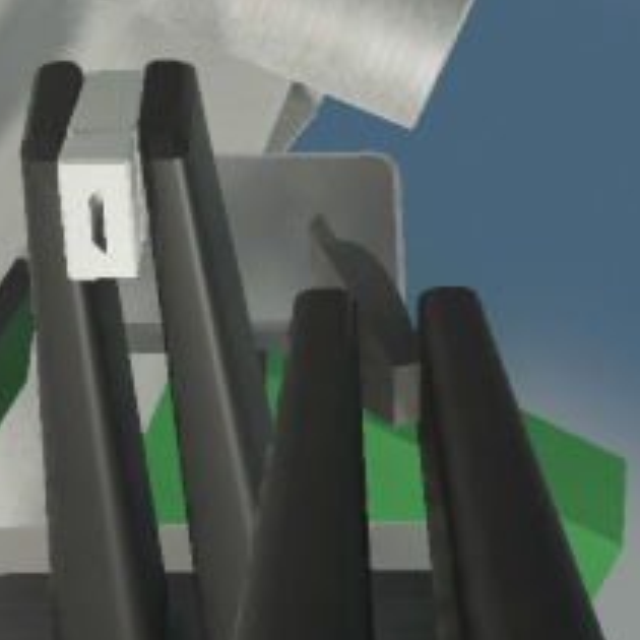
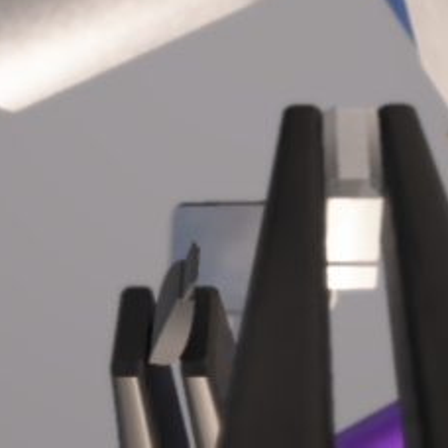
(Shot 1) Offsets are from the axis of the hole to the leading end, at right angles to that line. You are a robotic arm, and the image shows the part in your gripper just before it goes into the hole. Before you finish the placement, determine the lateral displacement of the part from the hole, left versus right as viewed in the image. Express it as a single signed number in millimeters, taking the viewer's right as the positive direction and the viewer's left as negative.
+22 mm

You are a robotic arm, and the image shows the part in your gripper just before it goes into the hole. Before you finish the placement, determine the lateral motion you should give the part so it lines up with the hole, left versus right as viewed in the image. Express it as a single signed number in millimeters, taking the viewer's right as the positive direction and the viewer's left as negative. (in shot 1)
-22 mm

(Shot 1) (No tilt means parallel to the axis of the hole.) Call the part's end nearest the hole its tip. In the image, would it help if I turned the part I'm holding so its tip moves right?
Yes

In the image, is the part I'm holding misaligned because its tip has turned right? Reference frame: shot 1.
No
